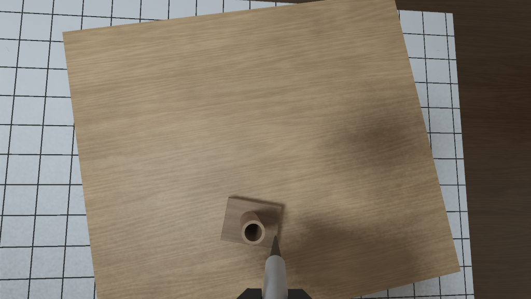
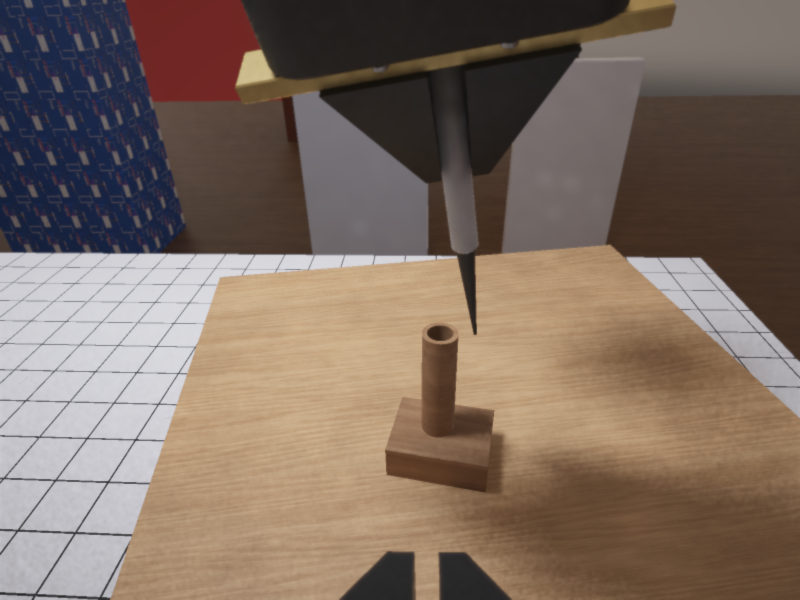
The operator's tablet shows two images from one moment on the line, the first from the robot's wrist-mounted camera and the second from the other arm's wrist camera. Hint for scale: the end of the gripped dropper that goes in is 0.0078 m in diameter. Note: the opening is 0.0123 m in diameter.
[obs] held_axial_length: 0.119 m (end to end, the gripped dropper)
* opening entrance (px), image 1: [253, 232]
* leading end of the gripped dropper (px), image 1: [275, 236]
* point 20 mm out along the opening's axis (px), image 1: [255, 238]
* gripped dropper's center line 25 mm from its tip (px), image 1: [275, 249]
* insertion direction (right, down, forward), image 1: [-0.09, 0.10, 0.99]
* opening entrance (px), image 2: [440, 333]
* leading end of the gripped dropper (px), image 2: [475, 334]
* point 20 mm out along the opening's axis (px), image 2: [441, 295]
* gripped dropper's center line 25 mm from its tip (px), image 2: [470, 290]
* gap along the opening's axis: 1.8 mm
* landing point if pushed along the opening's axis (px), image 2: [474, 337]
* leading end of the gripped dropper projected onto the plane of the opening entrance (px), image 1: [275, 236]

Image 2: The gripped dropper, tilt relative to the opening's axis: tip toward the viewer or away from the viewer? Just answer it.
away

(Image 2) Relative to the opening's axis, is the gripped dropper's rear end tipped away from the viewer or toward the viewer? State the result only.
toward

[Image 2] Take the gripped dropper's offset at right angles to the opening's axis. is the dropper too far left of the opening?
no

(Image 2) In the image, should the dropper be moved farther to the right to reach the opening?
No

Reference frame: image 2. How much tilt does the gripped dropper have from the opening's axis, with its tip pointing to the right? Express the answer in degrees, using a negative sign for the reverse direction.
8

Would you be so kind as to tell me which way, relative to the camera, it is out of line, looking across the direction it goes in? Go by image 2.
Toward the camera

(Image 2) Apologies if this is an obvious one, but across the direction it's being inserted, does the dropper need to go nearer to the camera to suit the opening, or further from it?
further

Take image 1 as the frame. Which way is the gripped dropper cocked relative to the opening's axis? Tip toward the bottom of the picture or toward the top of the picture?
up

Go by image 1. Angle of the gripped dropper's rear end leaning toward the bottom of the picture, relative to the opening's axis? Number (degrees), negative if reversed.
6
